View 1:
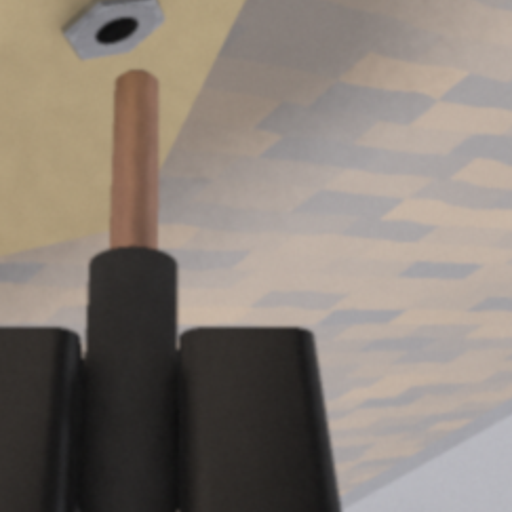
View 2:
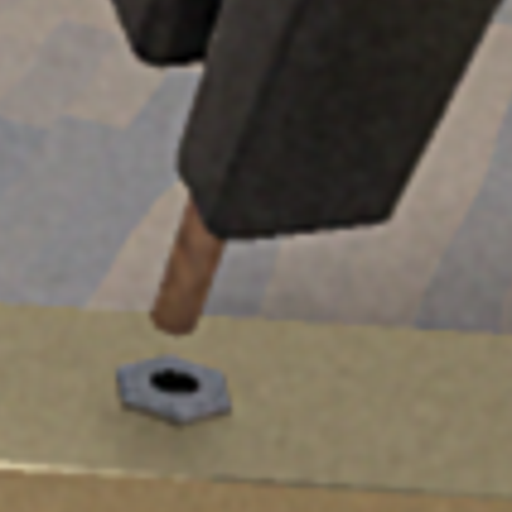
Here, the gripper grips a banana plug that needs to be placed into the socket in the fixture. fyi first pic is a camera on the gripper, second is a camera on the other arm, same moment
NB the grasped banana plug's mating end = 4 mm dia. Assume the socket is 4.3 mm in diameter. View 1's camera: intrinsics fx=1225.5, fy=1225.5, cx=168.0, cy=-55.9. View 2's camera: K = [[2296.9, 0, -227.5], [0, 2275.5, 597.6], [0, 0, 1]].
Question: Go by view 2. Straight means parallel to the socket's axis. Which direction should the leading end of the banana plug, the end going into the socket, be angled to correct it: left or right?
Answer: right
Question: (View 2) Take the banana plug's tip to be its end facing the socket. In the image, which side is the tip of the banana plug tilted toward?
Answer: Left
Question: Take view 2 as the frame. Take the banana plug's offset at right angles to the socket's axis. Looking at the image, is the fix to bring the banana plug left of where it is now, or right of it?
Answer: The fix is to bring it right.
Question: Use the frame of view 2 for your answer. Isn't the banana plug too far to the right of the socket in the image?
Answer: No
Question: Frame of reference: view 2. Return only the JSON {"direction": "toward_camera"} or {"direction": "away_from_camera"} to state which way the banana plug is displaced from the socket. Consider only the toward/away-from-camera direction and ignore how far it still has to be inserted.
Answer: {"direction": "toward_camera"}
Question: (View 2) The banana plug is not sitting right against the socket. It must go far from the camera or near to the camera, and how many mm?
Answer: Far from the camera, by 0.7 mm.
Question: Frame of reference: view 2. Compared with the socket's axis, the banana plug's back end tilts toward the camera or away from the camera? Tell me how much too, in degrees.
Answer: Toward, 20.5 degrees
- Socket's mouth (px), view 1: [116, 30]
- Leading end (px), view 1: [137, 77]
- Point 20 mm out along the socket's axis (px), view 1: [196, 219]
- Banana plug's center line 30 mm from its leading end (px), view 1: [130, 418]
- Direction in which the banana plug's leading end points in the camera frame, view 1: [0.00, -0.77, 0.64]
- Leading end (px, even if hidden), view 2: [173, 321]
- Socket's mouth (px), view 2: [175, 382]
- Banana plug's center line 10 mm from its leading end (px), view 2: [200, 241]
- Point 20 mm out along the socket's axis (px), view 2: [214, 166]
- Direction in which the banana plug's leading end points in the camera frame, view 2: [-0.07, 0.53, 0.84]
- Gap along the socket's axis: 6.1 mm
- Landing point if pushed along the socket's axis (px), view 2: [161, 385]
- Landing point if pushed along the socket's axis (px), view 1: [114, 23]
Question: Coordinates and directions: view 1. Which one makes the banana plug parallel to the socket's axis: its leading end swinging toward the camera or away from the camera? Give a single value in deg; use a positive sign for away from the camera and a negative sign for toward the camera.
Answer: -7.9
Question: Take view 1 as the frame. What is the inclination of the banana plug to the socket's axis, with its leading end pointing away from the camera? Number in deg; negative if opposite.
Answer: +7.9
